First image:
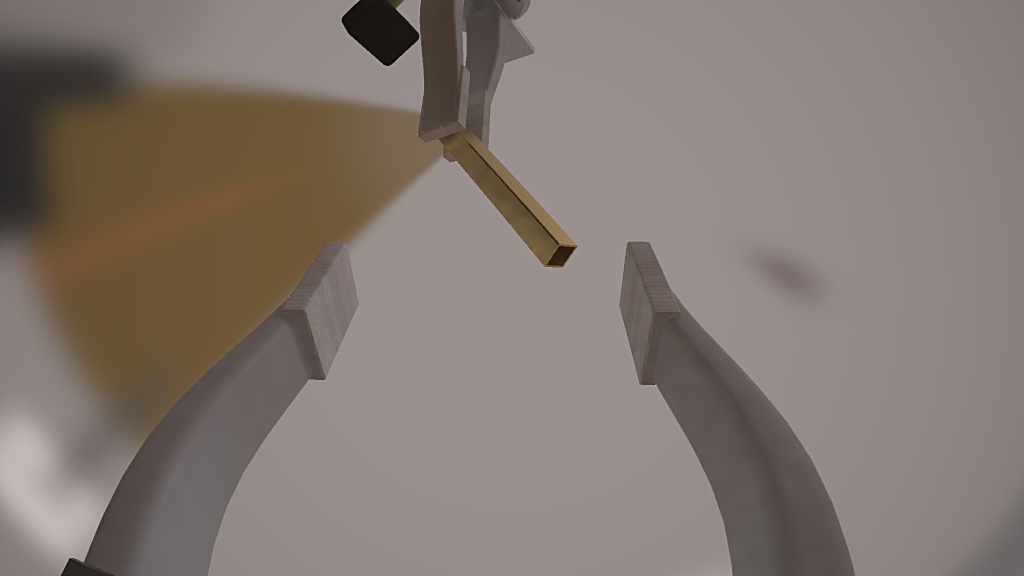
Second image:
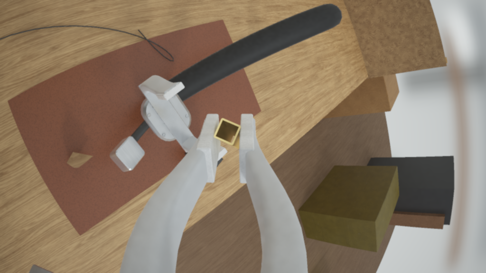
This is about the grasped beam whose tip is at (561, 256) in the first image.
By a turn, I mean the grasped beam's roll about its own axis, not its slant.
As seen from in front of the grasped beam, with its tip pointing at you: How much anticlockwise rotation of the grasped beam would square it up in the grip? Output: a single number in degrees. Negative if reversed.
-23
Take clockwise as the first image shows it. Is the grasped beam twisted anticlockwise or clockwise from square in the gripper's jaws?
anticlockwise
